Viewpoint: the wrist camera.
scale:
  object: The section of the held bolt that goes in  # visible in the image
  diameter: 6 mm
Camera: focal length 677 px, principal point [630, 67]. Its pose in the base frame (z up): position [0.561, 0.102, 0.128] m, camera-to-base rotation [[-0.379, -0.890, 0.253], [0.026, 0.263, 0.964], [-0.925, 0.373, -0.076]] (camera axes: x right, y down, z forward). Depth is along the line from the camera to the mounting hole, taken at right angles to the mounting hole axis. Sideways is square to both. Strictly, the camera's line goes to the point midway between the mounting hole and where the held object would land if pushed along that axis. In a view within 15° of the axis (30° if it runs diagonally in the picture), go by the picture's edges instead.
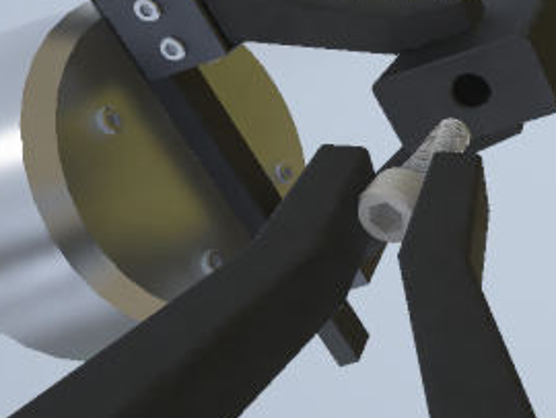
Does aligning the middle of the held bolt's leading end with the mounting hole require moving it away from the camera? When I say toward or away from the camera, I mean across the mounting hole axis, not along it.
no

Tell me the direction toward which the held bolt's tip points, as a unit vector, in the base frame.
[0.52, 0.77, -0.36]

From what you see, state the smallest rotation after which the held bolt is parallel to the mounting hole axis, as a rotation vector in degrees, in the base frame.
[5, -5, -3]

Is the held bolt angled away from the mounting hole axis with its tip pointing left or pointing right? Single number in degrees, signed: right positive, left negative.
6

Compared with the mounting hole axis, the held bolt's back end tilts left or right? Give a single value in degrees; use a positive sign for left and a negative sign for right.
6

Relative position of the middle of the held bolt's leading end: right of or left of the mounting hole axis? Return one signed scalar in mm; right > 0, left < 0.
1

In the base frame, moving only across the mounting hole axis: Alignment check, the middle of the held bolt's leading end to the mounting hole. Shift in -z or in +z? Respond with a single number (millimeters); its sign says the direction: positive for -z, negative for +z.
1
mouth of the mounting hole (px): [470, 92]
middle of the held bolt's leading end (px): [454, 133]
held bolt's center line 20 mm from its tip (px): [399, 202]
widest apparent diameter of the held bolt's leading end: 35 px
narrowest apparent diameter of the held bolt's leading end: 28 px
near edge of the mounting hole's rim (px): [478, 77]
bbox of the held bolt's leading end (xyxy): [437, 118, 470, 148]
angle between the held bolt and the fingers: 17°
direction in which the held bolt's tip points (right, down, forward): [0.15, -0.40, 0.90]
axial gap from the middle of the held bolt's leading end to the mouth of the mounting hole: 11 mm
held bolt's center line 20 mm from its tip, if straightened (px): [416, 204]
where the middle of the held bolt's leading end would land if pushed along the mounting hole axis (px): [470, 102]
